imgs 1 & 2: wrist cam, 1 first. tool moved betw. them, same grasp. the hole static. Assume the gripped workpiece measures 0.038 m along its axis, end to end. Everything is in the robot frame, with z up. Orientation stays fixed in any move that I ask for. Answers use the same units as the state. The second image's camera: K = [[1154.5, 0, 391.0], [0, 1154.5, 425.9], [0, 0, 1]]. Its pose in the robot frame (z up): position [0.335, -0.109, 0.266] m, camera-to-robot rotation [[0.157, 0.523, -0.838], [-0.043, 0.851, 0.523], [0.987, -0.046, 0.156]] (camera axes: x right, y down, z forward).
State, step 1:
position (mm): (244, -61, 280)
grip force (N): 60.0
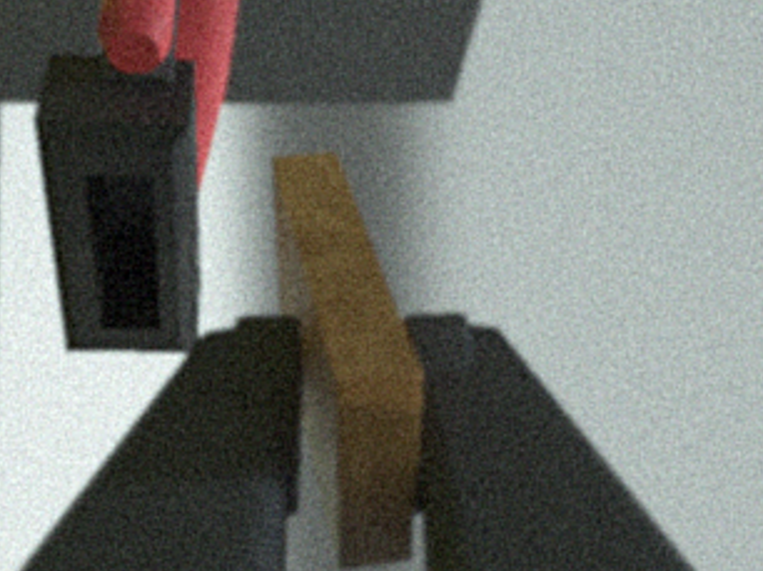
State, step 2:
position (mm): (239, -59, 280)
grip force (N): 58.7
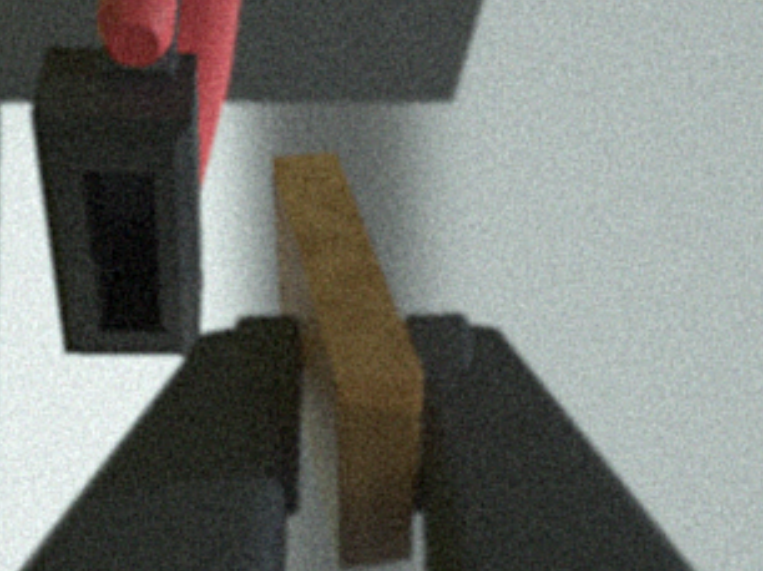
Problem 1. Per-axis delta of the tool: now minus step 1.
(-5, 2, 0)
